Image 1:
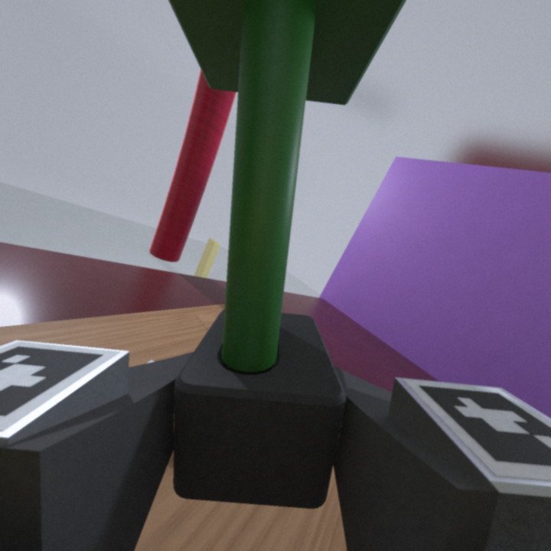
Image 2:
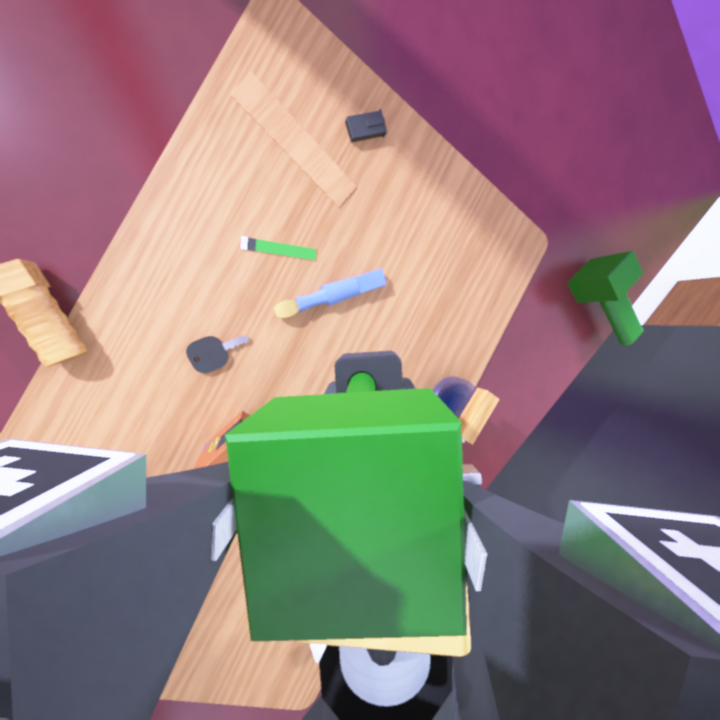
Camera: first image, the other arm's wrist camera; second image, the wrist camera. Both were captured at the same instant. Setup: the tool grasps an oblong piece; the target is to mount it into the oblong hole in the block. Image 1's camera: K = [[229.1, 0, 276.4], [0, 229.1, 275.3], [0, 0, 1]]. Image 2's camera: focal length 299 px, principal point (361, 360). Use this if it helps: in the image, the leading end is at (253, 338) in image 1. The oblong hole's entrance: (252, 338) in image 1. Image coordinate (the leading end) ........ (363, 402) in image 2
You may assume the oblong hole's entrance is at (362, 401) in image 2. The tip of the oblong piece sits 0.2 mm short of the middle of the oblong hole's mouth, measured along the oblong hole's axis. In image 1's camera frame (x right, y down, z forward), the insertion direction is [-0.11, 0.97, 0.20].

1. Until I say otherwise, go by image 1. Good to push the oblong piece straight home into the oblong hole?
Yes. It's lined up and straight, so slide it straight in.
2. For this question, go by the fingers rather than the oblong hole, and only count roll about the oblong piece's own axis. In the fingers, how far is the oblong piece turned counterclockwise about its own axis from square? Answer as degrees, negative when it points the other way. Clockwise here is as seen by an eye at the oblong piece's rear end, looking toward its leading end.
+9
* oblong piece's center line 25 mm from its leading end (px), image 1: (261, 243)
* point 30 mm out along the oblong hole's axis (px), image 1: (263, 222)
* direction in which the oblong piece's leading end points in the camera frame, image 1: [-0.10, 0.97, 0.20]
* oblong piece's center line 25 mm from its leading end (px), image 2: (361, 417)
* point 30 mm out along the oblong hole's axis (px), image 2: (361, 421)
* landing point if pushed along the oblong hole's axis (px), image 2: (363, 402)
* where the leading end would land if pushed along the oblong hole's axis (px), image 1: (253, 338)
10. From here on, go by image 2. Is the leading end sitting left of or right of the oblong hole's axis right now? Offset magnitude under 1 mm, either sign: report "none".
none
